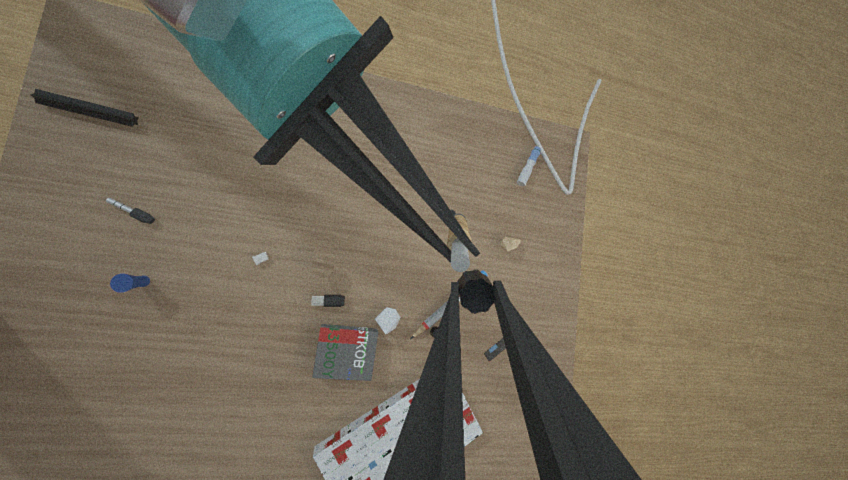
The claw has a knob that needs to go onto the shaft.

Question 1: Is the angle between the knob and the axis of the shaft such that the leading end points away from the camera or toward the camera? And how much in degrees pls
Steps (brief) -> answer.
Leading end at [473, 285]
10 mm back along its center line: [475, 291]
If it were straight, that would be at [474, 292]
The difference has a component of 1.0 px toward the camera
At about 2.17 px/mm, that's 1.0 / 2.17 = 0.5 mm
Its tail end leans asin(0.5 / 10) = 3° that way, so its leading end points away from the camera
Answer: away, 3 degrees
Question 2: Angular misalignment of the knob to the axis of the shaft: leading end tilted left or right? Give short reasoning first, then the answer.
Leading end at [473, 285]
10 mm back along its center line: [475, 291]
If it were straight, that would be at [474, 292]
The difference has a component of 1.5 px right
At about 2.31 px/mm, that's 1.5 / 2.31 = 0.6 mm
Its tail end leans asin(0.6 / 10) = 3° that way, so its leading end points left
Answer: left
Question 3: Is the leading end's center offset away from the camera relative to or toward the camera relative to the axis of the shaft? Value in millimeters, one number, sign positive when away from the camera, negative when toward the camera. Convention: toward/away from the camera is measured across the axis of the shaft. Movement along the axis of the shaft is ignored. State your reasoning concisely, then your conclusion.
Leading end at [473, 285], shaft at [460, 262]
Gap along the axis ≈ 0.7 mm
Pushed straight on, it lands at [473, 284]
Its miss has a component of 22.8 px away from the camera
Scale that way ≈ 2.05 px/mm
Offset = 22.8 / 2.05 = 11.1 mm
Answer: 11.1
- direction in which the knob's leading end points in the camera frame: [0.04, -0.14, 0.99]
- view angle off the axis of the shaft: 15 degrees
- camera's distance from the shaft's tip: 14.6 cm
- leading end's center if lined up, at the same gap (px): [460, 263]
